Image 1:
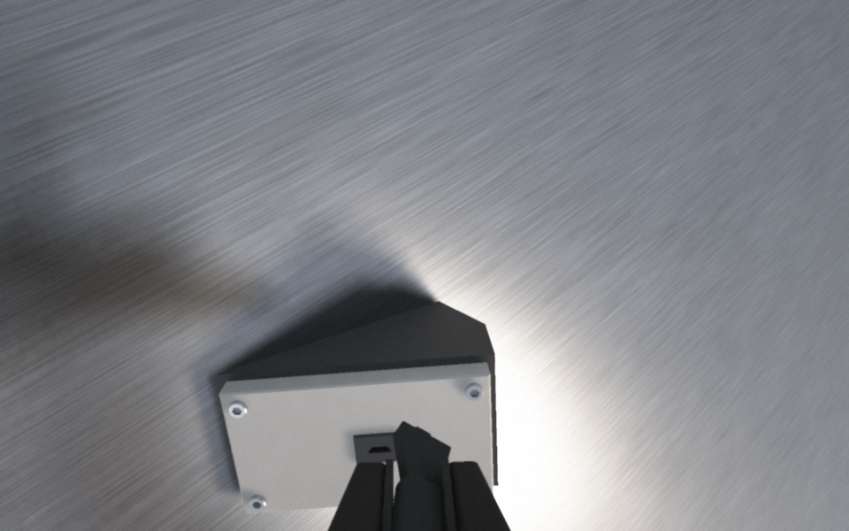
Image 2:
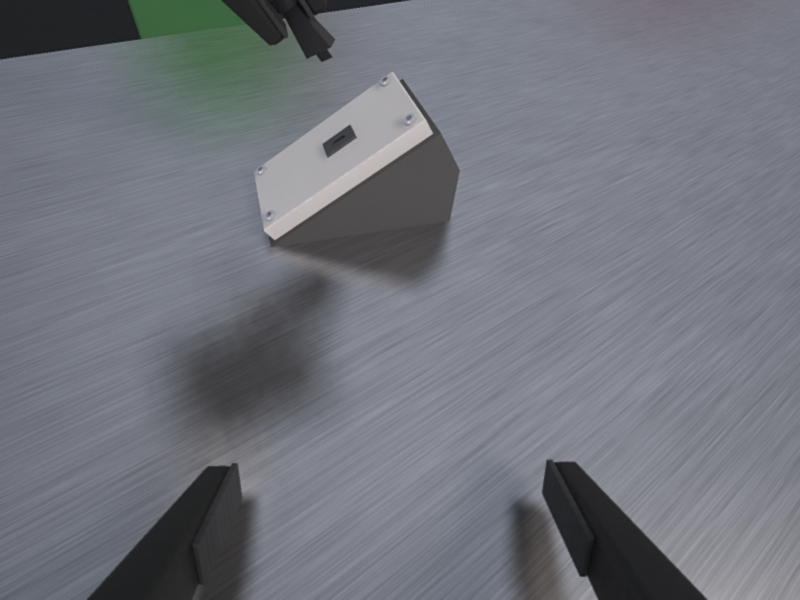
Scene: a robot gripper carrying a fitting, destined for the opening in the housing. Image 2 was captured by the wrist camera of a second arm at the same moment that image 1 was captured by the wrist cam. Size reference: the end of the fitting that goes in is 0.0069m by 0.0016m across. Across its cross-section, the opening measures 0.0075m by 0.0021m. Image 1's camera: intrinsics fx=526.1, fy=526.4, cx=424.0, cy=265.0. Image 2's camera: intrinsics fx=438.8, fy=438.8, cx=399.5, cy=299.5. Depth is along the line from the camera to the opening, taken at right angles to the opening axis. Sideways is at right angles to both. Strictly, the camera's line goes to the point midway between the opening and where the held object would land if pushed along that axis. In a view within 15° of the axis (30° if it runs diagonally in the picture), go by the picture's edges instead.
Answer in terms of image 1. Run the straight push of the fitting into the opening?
Not yet. Swing the fitting's tail end 3 deg right and 4 deg away from the camera, pivoting on its leading end. Roll it 35 deg counterclockwise, as seen from its tail end. Move the fitting 13.0 mm left and 23.7 mm away from the camera. Then push it straight in.
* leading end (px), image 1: (422, 431)
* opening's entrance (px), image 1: (379, 449)
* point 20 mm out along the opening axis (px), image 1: (376, 493)
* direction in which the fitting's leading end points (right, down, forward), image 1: [0.02, -0.26, 0.97]
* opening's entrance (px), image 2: (338, 139)
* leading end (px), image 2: (327, 58)
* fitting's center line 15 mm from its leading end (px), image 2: (305, 28)
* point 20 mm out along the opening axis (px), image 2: (312, 106)
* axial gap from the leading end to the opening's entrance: 22.4 mm
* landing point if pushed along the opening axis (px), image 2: (353, 98)
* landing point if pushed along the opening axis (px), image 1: (420, 388)

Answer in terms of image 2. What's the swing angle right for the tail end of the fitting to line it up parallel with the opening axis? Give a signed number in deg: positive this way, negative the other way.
2

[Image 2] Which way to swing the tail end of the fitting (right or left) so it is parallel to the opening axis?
right
